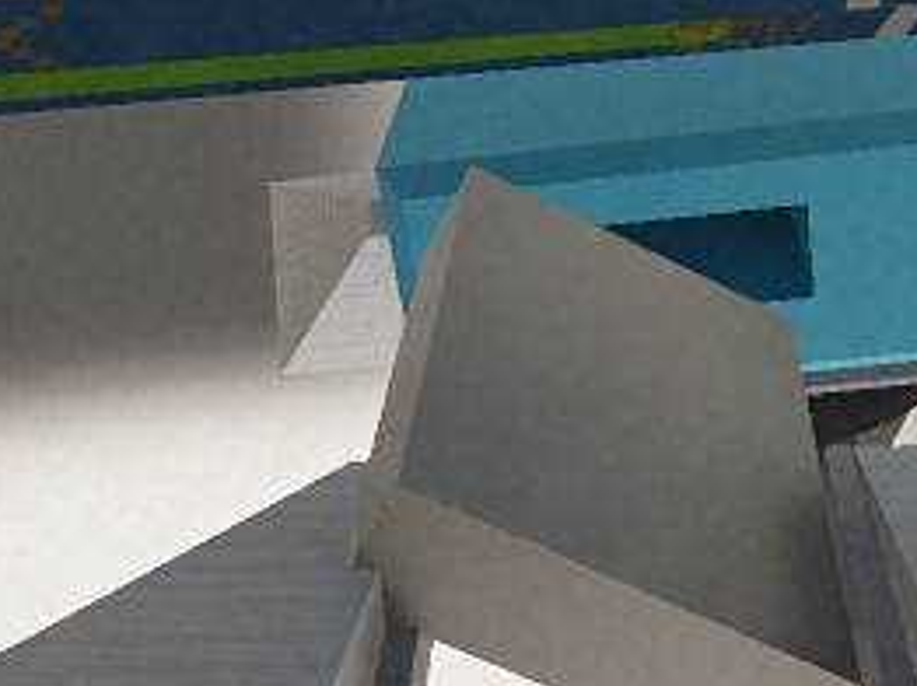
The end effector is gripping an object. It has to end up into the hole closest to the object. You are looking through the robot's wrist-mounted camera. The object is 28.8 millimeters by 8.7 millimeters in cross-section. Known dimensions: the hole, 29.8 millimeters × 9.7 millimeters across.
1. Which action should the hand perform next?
Roll the object 35 degrees anticlockwise, as seen from its back end. Move the object 3.6 mm to the right and 7.3 mm away from the viewer. Then slide it straight in.
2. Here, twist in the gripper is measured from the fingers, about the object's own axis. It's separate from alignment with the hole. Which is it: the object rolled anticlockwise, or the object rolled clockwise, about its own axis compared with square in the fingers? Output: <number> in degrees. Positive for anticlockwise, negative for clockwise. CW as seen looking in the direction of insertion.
-30
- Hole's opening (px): (650, 268)
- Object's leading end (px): (608, 285)
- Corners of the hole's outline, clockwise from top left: (483, 238), (807, 203), (814, 297), (498, 330)
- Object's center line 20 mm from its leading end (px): (605, 431)
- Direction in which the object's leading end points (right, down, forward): [0.02, -0.40, 0.92]
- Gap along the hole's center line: 16.6 mm
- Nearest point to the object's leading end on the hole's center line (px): (655, 362)
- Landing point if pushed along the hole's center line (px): (608, 198)
